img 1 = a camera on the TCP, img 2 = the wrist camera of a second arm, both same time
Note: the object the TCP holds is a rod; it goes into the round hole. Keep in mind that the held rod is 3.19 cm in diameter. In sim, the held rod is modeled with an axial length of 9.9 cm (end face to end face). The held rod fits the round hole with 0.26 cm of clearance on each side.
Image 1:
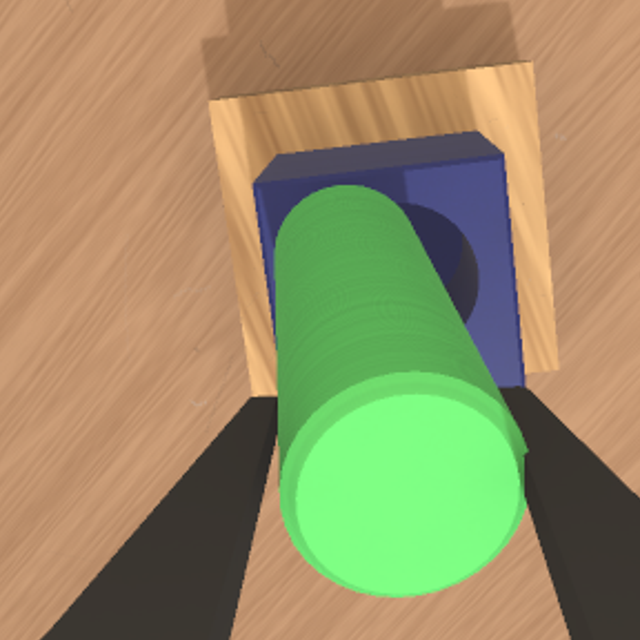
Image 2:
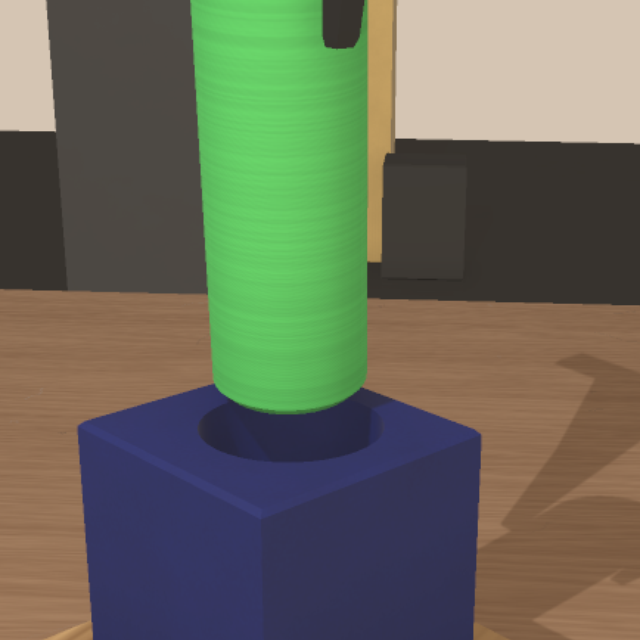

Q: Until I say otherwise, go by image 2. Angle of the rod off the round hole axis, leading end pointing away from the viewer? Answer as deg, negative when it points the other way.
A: 7.9

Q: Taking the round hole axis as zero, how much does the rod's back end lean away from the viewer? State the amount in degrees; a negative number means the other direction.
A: -7.9

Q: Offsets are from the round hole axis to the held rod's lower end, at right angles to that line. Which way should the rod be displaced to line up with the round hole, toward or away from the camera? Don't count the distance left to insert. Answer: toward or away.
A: toward

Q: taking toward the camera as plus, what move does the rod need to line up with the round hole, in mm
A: +15 mm

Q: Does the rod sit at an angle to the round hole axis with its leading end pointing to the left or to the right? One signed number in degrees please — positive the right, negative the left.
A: 0.8

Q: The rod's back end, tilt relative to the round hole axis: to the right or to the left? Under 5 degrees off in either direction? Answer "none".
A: none
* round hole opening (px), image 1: (399, 281)
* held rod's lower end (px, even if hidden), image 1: (345, 251)
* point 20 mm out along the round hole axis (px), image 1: (401, 306)
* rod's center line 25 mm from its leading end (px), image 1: (355, 289)
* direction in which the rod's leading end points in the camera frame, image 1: [-0.10, -0.27, 0.96]
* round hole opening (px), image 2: (291, 425)
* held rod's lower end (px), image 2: (290, 381)
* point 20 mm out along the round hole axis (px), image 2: (290, 329)
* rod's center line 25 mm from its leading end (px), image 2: (287, 270)
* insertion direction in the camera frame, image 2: [-0.01, 0.93, 0.36]
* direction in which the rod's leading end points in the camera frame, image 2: [-0.01, 0.87, 0.49]
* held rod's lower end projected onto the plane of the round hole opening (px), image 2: (290, 399)
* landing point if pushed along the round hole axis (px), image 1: (345, 248)

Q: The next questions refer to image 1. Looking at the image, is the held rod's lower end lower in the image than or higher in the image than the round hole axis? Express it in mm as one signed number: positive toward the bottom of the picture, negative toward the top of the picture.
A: -8

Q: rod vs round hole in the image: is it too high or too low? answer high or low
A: high
